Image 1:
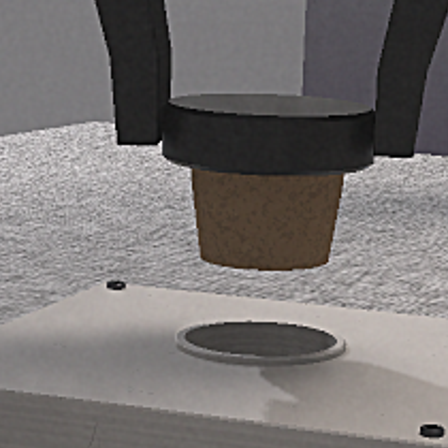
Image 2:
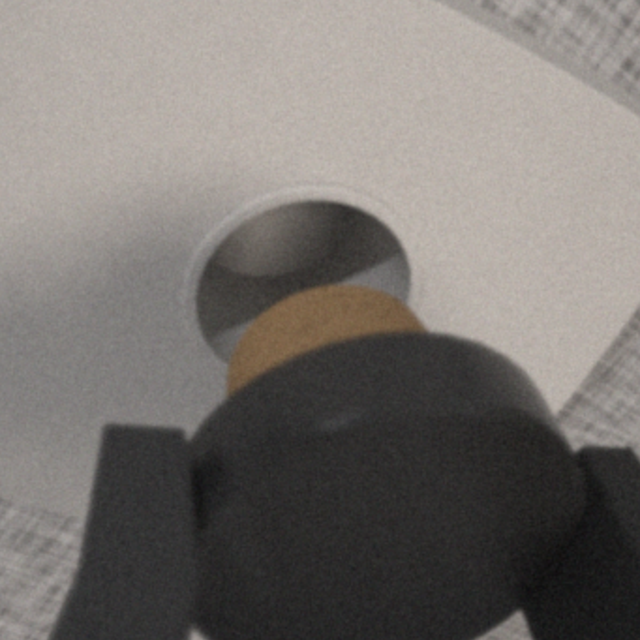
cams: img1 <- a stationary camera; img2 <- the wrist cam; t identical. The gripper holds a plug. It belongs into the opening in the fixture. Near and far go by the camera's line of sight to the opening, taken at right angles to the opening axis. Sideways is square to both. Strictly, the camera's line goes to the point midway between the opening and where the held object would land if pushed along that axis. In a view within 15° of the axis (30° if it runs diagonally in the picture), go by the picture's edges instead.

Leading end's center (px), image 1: (264, 258)
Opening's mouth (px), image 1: (260, 338)
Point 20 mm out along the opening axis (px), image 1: (264, 241)
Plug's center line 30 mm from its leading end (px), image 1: (270, 112)
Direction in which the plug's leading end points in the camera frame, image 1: [-0.04, 1.00, 0.09]
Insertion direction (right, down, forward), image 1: [-0.05, 1.00, 0.09]
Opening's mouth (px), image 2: (305, 298)
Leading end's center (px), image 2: (329, 372)
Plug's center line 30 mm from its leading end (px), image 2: (385, 556)
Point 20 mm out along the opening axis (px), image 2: (334, 389)
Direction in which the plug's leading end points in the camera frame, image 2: [-0.02, -0.57, 0.82]
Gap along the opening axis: 16.6 mm
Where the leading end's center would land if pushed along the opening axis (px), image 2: (305, 299)
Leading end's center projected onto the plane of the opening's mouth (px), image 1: (261, 338)

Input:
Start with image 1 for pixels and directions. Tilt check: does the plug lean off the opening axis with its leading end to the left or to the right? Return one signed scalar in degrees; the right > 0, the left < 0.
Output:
0
